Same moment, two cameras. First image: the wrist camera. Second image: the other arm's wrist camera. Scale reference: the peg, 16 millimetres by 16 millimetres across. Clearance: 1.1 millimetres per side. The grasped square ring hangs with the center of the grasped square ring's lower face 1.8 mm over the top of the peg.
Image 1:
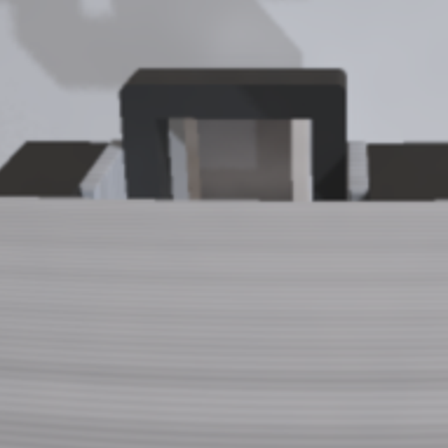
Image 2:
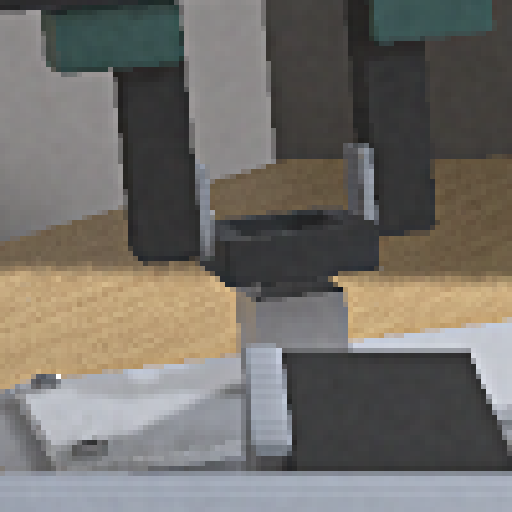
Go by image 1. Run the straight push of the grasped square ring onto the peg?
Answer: Yes. It's lined up and straight, so push it straight on.
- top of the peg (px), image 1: x=245, y=161
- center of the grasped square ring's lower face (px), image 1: x=242, y=169
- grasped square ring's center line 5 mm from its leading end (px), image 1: x=237, y=183
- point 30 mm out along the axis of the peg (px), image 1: x=215, y=265
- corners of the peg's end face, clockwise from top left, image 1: x=196, y=116, x=291, y=116, x=293, y=205, x=201, y=204
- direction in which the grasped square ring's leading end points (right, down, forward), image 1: [0.00, -0.27, 0.96]
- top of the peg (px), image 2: x=287, y=277
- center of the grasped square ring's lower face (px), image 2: x=286, y=267
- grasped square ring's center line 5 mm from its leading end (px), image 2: x=284, y=239
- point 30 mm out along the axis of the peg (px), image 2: x=274, y=105
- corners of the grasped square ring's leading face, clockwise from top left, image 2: x=195, y=265, x=338, y=248, x=382, y=269, x=229, y=288
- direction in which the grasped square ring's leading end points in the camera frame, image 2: [0.09, 0.98, 0.16]
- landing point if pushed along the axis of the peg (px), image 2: x=287, y=277
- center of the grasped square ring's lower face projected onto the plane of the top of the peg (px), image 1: x=243, y=164
